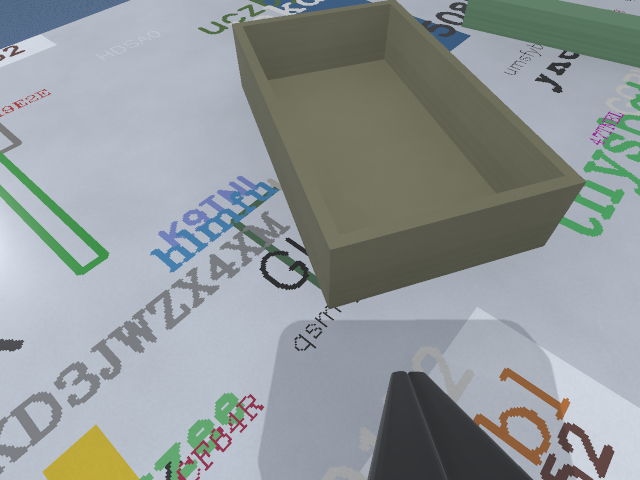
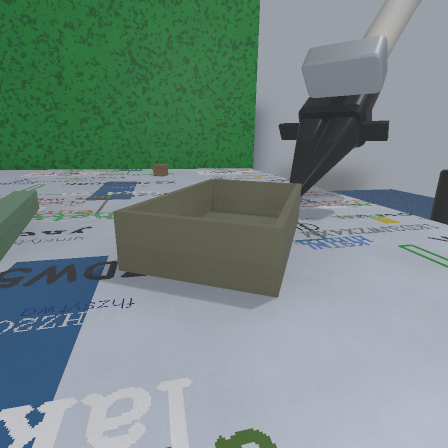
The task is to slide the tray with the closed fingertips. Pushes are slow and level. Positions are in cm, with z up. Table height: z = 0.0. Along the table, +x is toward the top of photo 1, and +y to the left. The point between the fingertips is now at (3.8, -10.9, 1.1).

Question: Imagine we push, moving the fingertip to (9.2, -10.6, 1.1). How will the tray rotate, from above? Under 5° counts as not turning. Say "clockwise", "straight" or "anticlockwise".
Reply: straight
